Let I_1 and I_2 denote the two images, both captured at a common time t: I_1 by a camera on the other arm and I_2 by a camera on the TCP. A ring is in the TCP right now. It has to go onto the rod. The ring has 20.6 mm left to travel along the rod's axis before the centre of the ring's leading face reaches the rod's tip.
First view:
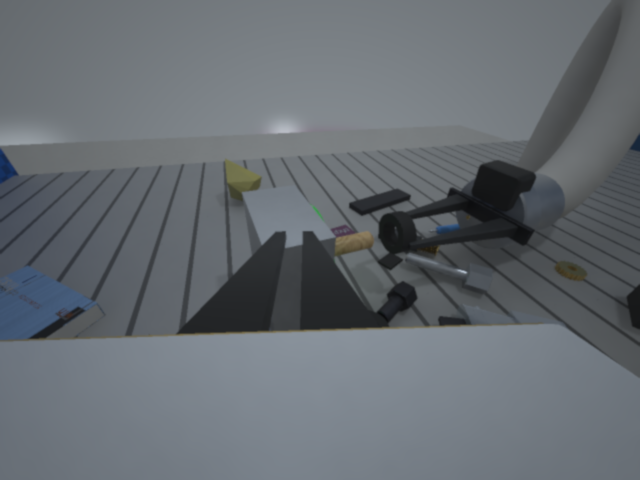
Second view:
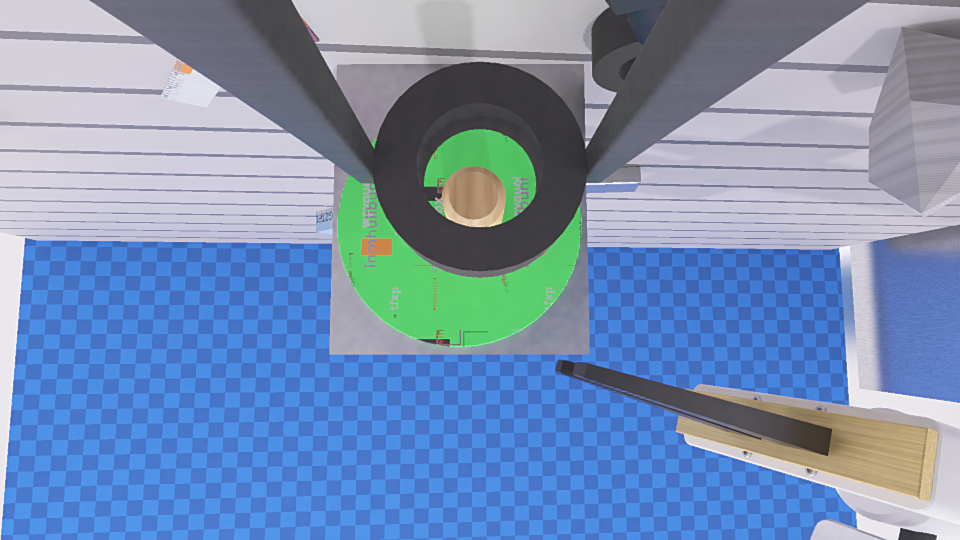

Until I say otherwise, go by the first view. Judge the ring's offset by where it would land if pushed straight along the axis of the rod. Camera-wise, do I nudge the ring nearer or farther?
farther
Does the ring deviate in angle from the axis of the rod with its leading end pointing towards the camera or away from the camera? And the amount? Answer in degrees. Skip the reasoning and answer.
0 deg
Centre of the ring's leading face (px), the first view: (390, 233)
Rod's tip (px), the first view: (370, 239)
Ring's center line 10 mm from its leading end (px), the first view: (398, 231)
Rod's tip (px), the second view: (473, 195)
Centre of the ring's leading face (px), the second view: (480, 183)
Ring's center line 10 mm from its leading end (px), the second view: (480, 170)
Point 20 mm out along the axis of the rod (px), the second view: (472, 173)
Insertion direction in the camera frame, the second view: [0.00, 0.10, 0.99]
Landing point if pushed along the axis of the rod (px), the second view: (480, 204)
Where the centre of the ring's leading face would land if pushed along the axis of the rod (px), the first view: (371, 238)
